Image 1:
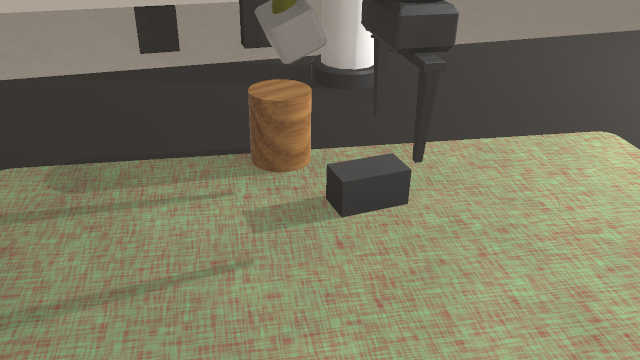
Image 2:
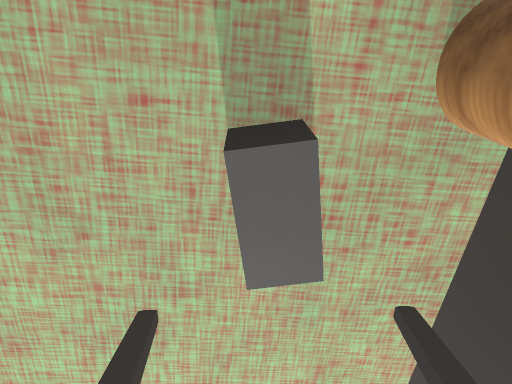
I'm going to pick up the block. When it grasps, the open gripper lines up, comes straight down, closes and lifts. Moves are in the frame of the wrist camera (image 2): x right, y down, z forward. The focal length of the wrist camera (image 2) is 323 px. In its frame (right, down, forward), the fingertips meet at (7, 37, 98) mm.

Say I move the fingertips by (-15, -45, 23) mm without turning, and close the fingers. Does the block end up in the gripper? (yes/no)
yes

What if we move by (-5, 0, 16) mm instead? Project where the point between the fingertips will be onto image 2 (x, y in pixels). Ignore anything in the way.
(259, 295)

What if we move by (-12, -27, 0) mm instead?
(237, 223)

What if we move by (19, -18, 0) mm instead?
(340, 255)
